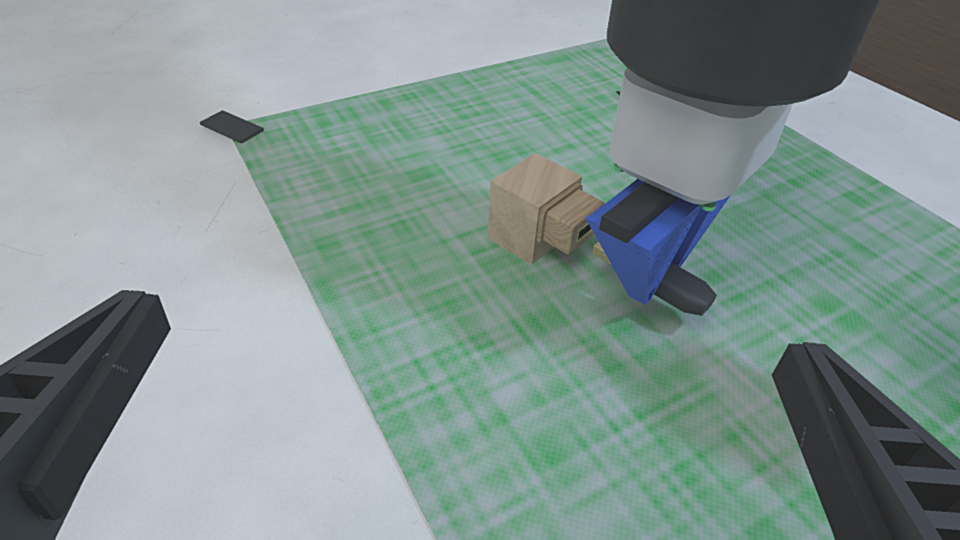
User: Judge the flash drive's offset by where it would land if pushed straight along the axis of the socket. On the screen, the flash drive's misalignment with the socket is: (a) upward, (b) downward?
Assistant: (b) downward

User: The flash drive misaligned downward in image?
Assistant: Yes

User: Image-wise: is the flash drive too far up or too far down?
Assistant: Too far down

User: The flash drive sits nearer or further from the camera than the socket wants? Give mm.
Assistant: Further, 2.2 mm.
